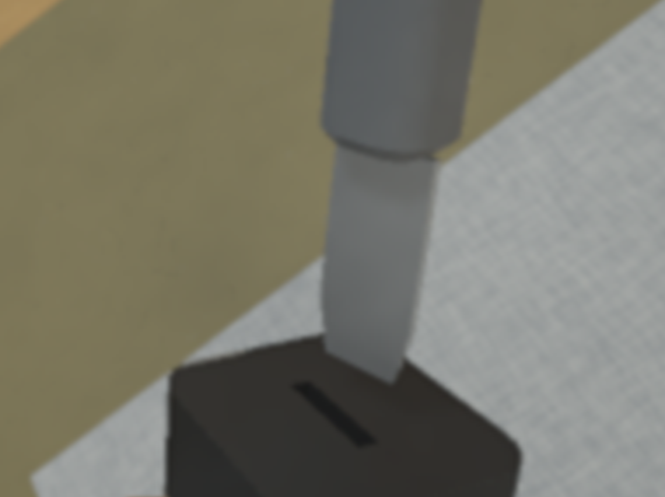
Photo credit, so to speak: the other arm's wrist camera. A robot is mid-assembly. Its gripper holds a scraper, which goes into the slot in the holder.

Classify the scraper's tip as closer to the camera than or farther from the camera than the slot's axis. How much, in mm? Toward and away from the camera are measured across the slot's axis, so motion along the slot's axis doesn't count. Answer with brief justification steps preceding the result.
Leading end at (359, 366), slot at (332, 412)
Gap along the axis ≈ 6.7 mm
Pushed straight in, it lands at (353, 407)
Its miss has a component of 7.7 px farther from the camera
Scale that way ≈ 3.86 px/mm
Offset = 7.7 / 3.86 = 2.0 mm
Answer: 2.0 mm farther

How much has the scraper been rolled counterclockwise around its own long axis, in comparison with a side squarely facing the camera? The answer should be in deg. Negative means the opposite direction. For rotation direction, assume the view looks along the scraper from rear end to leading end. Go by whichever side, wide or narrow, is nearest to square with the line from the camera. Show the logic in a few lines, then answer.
Across its leading end, its midline runs from (327, 350) to (392, 383)
Square to the camera, that would run from (317, 359) to (401, 372)
So it's rolled about 35° clockwise
Answer: -35

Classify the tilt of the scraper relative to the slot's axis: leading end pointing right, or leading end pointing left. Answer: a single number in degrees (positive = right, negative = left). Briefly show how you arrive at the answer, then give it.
Leading end at (359, 366)
30 mm back along its center line: (386, 156)
If it were straight, that would be at (384, 156)
The difference has a component of 1.3 px right
At about 8.28 px/mm, that's 1.3 / 8.28 = 0.2 mm
Its rear end leans asin(0.2 / 30) = 0° that way
Answer: 0

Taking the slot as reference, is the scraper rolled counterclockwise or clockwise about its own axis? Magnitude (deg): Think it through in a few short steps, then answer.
Across its leading end, its midline runs from (327, 350) to (392, 383)
Matched to the slot, that would run from (335, 347) to (383, 386)
So it's rolled about 17° counterclockwise
Answer: 17 degrees counterclockwise

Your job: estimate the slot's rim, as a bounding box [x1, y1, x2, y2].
[290, 380, 379, 448]

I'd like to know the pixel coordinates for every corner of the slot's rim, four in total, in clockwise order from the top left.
(290, 385), (309, 380), (379, 442), (358, 448)

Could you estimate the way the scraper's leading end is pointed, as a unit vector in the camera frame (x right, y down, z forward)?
[-0.02, 0.92, 0.40]

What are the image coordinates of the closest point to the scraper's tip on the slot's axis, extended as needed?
(337, 370)
